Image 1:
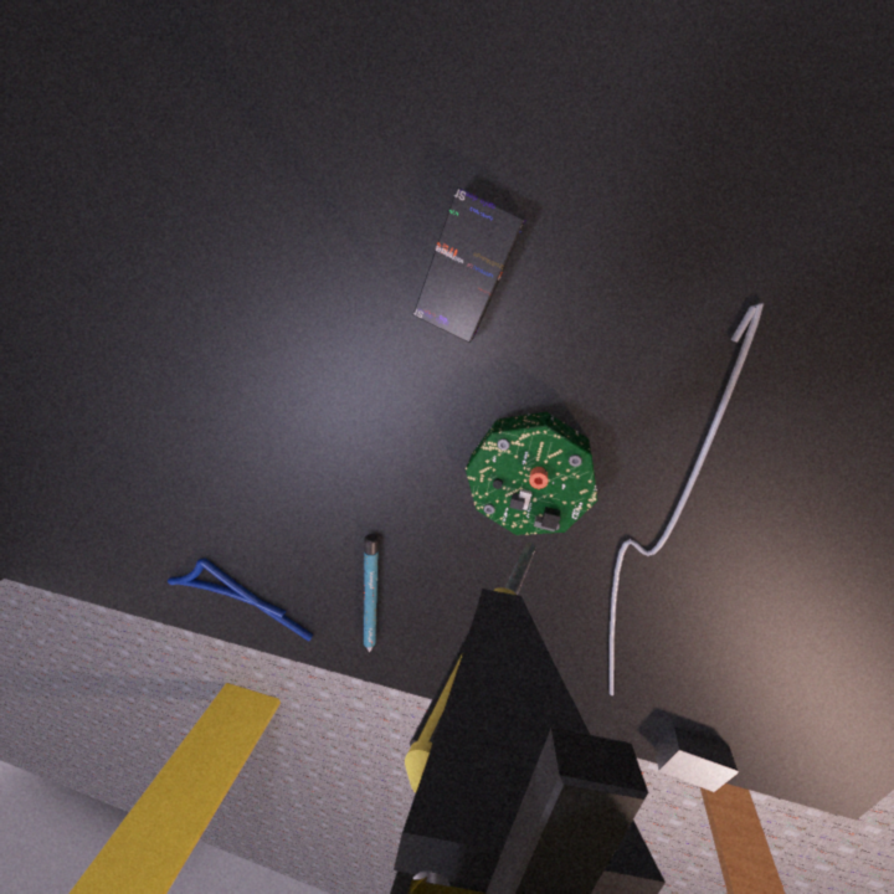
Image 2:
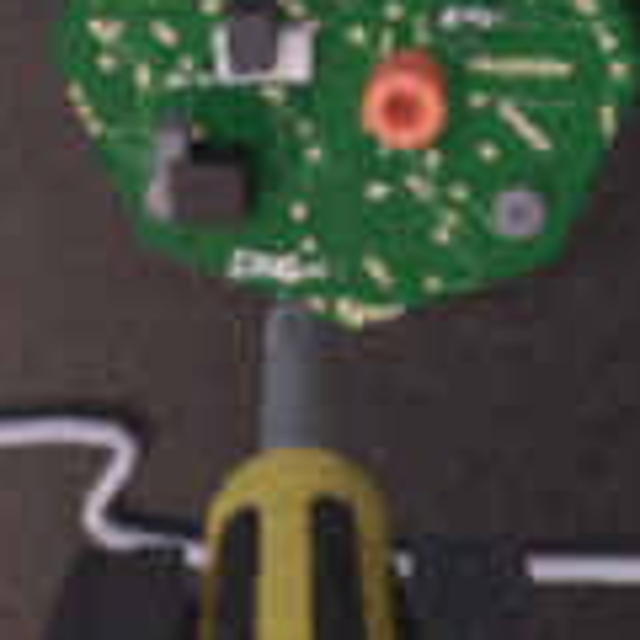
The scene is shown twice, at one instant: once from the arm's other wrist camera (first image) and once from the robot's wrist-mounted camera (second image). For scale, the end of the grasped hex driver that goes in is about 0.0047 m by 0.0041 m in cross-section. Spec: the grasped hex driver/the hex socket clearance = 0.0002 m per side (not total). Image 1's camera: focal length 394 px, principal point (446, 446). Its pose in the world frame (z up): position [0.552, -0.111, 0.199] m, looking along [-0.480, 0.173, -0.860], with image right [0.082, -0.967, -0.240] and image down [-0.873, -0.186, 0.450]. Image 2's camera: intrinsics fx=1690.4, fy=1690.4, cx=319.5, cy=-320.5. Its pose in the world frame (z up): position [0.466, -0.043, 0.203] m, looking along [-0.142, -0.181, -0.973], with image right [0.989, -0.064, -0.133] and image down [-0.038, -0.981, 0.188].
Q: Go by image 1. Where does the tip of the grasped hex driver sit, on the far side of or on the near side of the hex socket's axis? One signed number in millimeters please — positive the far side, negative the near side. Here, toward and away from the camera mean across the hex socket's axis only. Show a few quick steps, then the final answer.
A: Image 1: leading end at (530, 547), hex socket at (538, 481)
Image 2: leading end at (294, 318), hex socket at (403, 110)
Let g be the gap along the axis, d the offset away from image 1's camera, and s the offset to the right in image 1
s ≈ -1.1 mm
In image 1 it looks 27.5 mm out along the axis: 0.52 g + 0.85 d = 27.5
In image 2 it looks -5.9 mm across the axis (right is positive): -0.94 d + 0.35 s = -5.9
Solving: g = 43.3 mm, d = 5.9 mm
So: +5.9
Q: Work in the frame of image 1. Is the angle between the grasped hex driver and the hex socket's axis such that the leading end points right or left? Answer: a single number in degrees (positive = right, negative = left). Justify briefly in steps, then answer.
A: Leading end at (530, 547)
30 mm back along its center line: (512, 588)
If it were straight, that would be at (525, 604)
The difference has a component of 14.6 px left
At about 2.94 px/mm, that's 14.6 / 2.94 = 5.0 mm
Its back end leans asin(5.0 / 30) = 10° that way, so its leading end points right
So: +10
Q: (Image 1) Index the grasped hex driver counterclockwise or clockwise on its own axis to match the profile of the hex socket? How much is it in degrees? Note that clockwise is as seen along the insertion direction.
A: Unclear from this view: probably between 18° clockwise and 12° counterclockwise. I'd look again from closer, or from another side.
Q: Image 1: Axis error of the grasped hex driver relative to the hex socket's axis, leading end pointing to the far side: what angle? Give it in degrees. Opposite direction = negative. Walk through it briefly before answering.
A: Leading end at (530, 547)
30 mm back along its center line: (512, 588)
If it were straight, that would be at (525, 604)
The difference has a component of 11.3 px to the near side
At about 2.06 px/mm, that's 11.3 / 2.06 = 5.5 mm
Its back end leans asin(5.5 / 30) = 11° that way, so its leading end points to the far side
So: +11
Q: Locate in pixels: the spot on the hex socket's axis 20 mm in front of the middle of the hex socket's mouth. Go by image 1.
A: (536, 503)
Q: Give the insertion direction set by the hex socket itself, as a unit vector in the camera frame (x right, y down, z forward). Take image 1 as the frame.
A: [0.24, -0.45, 0.86]
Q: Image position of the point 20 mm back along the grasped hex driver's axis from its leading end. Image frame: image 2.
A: (295, 416)
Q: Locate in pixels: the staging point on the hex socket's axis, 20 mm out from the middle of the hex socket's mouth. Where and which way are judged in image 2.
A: (386, 197)
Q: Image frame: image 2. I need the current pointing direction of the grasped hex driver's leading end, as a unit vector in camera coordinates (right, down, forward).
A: [-0.02, 0.01, 1.00]
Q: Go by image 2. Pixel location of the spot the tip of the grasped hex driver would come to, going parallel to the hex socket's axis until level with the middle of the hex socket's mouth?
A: (350, 107)
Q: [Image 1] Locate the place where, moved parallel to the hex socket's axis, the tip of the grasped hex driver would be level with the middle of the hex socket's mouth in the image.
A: (535, 490)
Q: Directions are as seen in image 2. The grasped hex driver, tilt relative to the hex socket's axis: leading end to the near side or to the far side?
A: far side
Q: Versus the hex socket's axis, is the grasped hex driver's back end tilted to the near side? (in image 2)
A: yes
